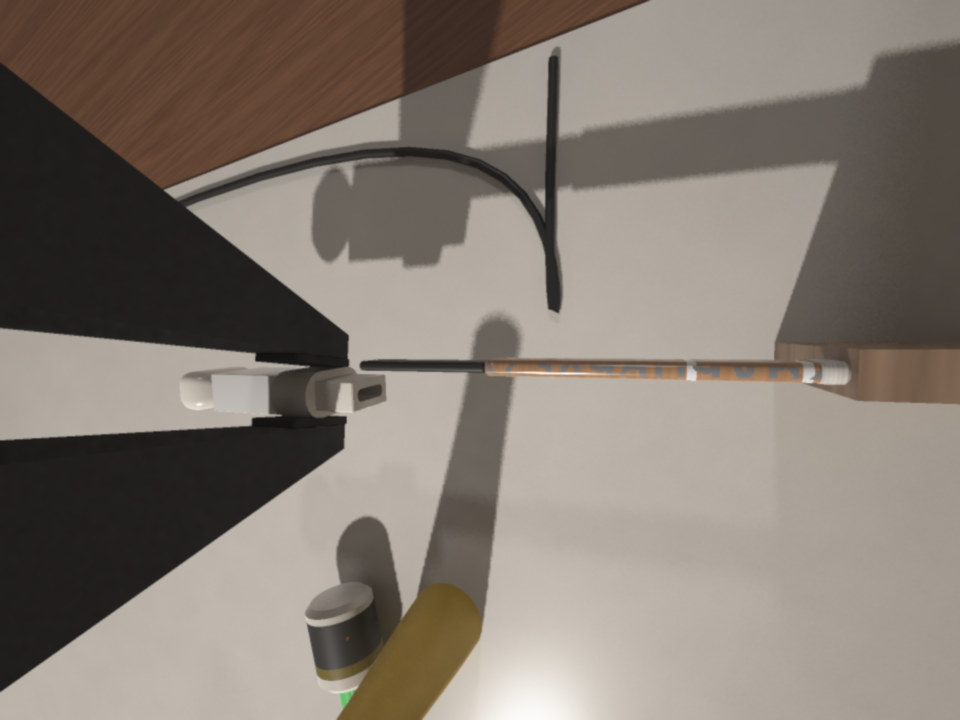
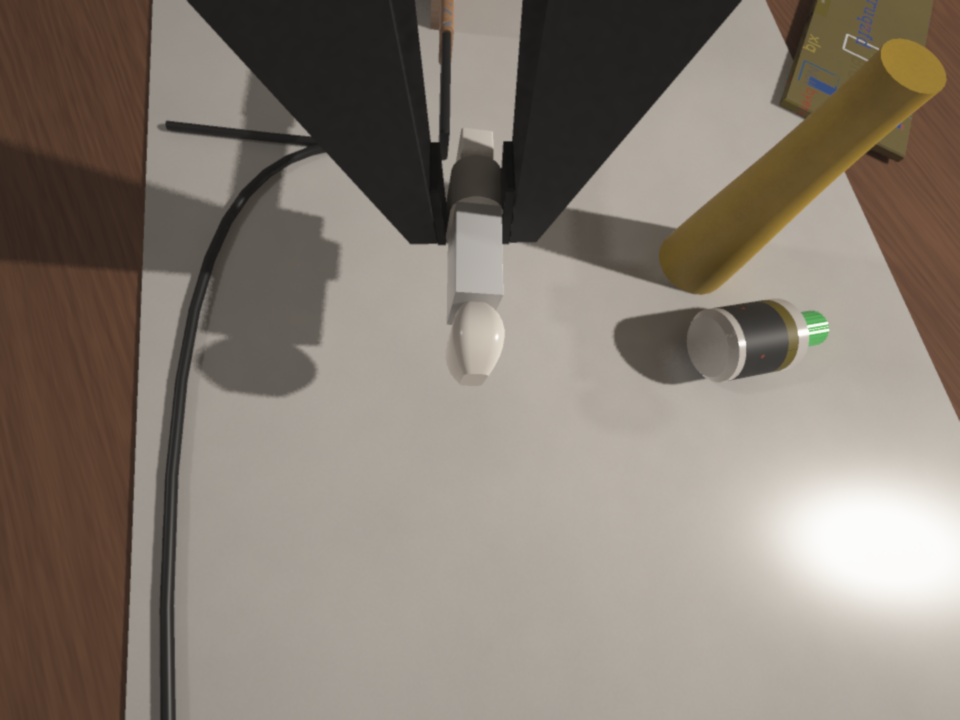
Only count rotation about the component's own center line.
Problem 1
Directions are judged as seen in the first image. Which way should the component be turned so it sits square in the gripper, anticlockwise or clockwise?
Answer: Clockwise
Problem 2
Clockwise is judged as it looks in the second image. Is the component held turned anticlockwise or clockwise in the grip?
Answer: Clockwise
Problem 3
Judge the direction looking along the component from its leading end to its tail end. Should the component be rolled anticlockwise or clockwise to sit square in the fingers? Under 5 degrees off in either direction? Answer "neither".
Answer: Clockwise
